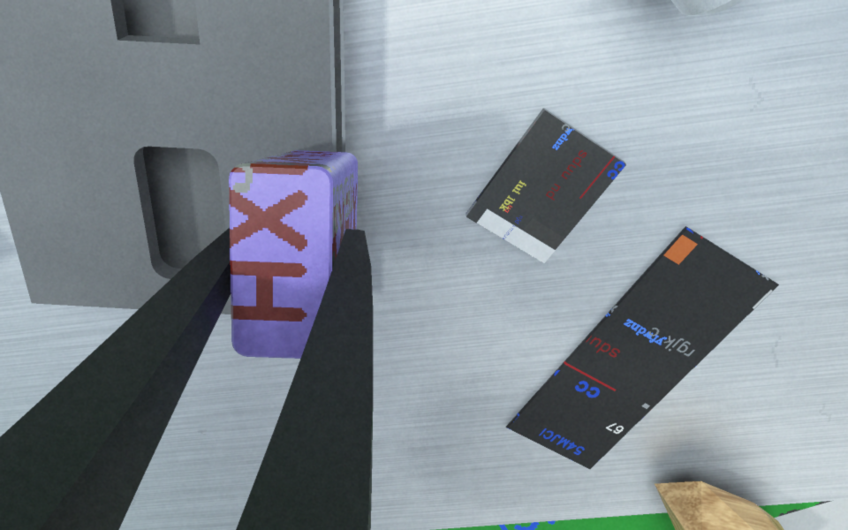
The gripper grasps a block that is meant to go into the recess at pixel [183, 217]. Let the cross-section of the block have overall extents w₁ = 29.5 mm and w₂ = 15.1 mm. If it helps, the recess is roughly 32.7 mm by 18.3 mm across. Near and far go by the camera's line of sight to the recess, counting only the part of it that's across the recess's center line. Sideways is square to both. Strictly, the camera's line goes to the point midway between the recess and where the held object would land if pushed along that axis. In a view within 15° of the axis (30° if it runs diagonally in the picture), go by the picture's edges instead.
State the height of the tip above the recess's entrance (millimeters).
5 mm
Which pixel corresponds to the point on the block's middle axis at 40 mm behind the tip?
(287, 257)
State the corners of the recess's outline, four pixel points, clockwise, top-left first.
(130, 145), (216, 149), (231, 282), (153, 278)
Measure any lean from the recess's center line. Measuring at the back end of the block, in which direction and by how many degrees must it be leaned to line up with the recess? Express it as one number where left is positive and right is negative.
-7°
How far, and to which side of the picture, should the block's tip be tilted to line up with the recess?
7° to the left
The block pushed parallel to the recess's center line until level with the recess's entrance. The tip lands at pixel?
(325, 211)
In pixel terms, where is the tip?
(321, 220)
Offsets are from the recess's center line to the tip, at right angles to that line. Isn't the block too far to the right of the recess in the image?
Yes
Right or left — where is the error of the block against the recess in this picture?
Right
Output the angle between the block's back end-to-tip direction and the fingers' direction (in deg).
18°
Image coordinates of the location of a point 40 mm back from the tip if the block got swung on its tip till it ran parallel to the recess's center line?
(280, 326)
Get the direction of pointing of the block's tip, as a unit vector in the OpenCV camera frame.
[-0.02, -0.20, 0.98]
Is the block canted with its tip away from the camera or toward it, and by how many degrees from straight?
Tip away from the camera, 16°
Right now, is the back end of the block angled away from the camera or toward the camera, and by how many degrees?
Toward the camera, 16 degrees
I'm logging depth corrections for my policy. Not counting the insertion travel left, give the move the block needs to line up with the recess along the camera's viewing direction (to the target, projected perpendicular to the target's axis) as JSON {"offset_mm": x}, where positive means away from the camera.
{"offset_mm": 19}
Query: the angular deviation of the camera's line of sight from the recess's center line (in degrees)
33°
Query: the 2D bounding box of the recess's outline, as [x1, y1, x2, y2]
[130, 145, 231, 282]
